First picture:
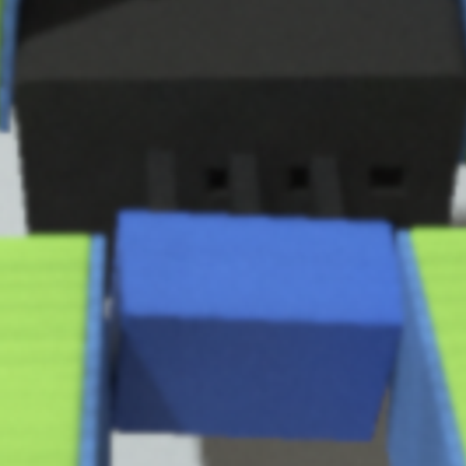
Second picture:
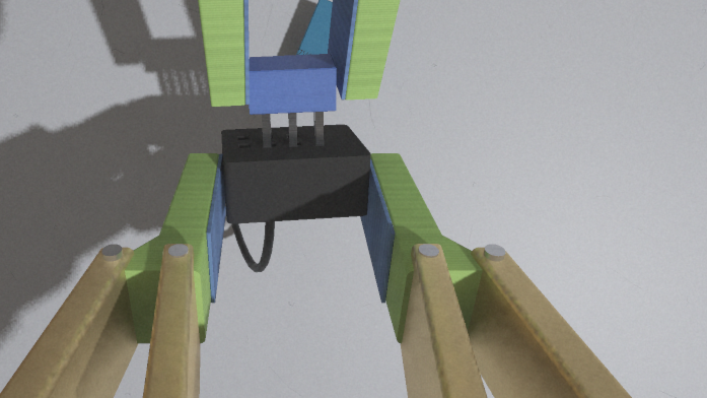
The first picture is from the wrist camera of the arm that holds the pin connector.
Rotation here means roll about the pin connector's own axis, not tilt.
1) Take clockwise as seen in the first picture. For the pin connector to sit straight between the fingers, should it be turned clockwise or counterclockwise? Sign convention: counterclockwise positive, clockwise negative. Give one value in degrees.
7

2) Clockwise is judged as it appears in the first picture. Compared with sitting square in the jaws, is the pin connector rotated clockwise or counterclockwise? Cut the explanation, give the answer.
clockwise

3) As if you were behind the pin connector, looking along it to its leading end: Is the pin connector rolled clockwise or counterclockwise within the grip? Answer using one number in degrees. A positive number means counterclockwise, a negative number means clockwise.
-7

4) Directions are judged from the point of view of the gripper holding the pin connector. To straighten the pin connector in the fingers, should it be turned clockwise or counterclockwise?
counterclockwise
